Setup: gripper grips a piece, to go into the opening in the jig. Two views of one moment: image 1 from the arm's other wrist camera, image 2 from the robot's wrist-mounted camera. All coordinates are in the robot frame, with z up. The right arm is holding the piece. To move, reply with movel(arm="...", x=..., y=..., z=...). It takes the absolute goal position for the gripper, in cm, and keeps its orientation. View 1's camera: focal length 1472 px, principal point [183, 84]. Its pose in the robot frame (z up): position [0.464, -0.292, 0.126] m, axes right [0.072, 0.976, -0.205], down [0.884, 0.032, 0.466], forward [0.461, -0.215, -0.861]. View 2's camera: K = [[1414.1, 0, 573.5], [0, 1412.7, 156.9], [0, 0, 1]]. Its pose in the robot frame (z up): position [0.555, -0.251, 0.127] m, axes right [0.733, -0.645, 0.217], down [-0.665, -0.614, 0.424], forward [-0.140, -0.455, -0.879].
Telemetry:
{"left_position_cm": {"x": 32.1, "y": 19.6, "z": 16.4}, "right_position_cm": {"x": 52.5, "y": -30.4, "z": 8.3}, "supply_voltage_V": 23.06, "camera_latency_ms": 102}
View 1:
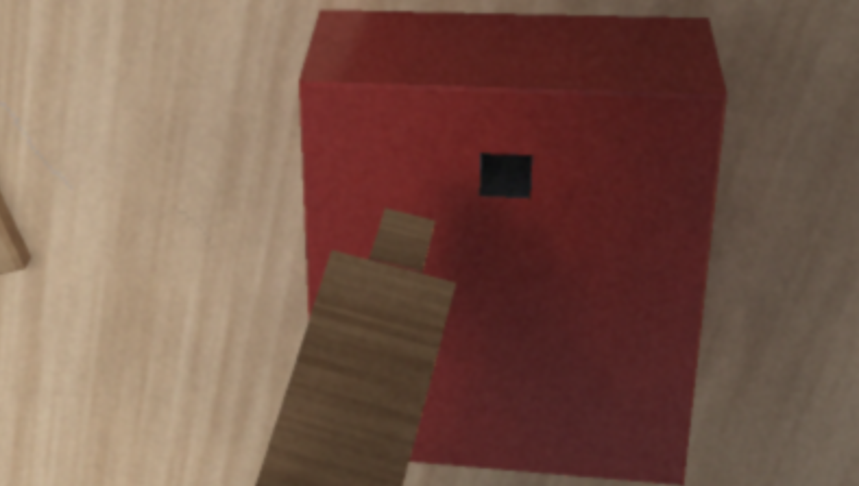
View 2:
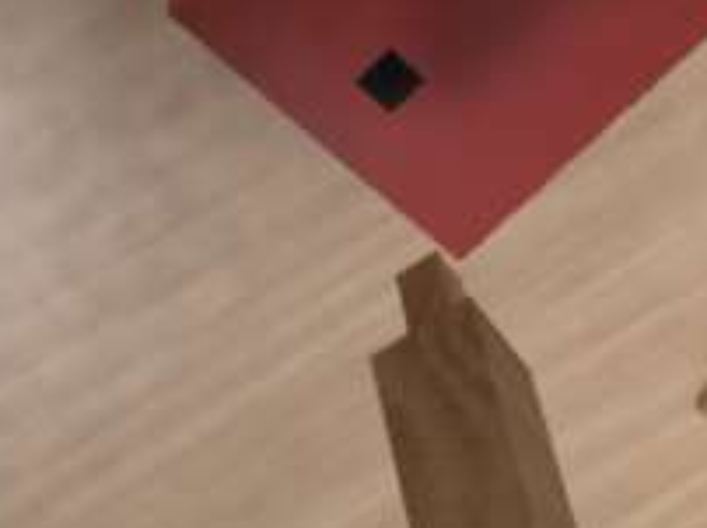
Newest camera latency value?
102 ms
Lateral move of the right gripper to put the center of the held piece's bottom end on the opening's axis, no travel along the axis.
movel(arm="right", x=53.1, y=-29.7, z=8.3)
